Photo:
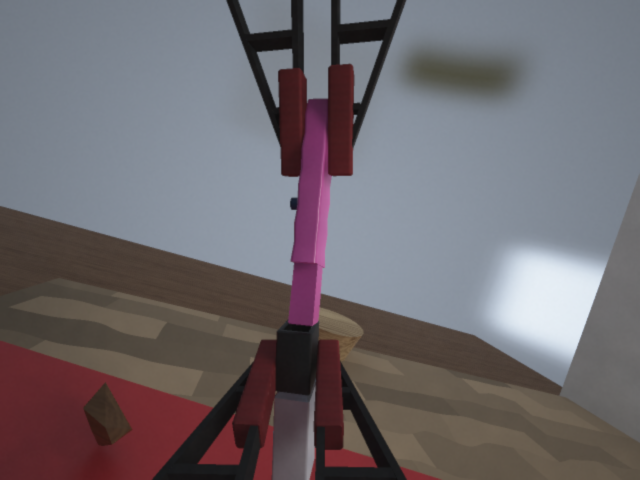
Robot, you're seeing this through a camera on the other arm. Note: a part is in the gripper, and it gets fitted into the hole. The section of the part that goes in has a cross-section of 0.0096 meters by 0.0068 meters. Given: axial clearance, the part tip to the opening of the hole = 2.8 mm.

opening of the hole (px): [299, 325]
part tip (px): [303, 322]
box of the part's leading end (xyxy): [288, 319, 317, 325]
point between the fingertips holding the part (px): [317, 175]
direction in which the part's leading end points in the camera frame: [-0.08, 0.98, -0.17]
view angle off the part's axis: 83°
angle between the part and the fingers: 21°
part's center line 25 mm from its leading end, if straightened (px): [307, 234]
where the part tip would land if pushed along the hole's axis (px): [303, 332]

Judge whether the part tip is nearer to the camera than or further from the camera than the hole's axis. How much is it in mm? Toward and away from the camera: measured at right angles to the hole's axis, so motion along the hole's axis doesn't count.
6 mm nearer

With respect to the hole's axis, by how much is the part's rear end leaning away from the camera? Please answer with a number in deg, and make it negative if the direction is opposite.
10

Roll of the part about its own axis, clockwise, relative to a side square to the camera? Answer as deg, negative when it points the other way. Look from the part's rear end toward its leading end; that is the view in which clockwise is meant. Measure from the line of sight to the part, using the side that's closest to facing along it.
12

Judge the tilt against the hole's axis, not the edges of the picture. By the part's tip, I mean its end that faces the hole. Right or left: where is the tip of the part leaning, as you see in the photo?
left

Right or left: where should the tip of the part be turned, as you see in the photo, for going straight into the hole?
right
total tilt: 11°
